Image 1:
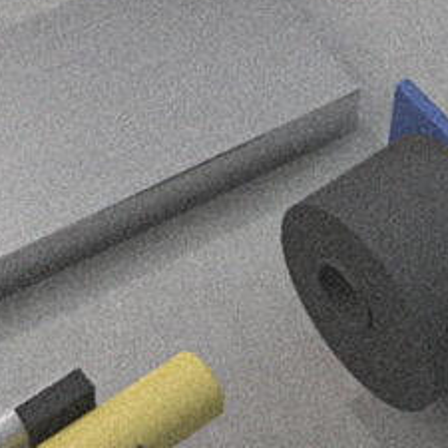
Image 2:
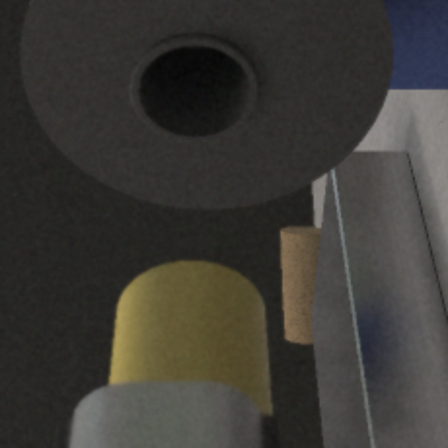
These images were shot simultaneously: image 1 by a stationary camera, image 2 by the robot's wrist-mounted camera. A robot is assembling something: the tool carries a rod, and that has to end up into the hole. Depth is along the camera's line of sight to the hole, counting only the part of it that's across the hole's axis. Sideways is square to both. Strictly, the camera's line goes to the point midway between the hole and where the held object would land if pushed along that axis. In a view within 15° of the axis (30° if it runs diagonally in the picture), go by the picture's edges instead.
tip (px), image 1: (206, 380)
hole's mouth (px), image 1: (341, 296)
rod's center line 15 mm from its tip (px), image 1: (156, 413)
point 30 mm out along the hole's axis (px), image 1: (247, 358)
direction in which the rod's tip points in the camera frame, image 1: [0.78, -0.45, 0.43]
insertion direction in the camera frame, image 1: [0.79, -0.45, 0.43]
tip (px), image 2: (191, 307)
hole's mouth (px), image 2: (194, 92)
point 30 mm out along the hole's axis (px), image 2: (191, 228)
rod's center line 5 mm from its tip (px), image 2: (190, 341)
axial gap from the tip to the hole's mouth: 41.8 mm
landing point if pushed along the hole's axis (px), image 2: (195, 99)
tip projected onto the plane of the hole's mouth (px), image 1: (337, 293)
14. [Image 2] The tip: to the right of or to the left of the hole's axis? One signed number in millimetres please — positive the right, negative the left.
0.2
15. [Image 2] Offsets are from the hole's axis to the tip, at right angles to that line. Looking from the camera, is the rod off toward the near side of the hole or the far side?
Far side
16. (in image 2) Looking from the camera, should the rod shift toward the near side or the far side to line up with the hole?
Near side
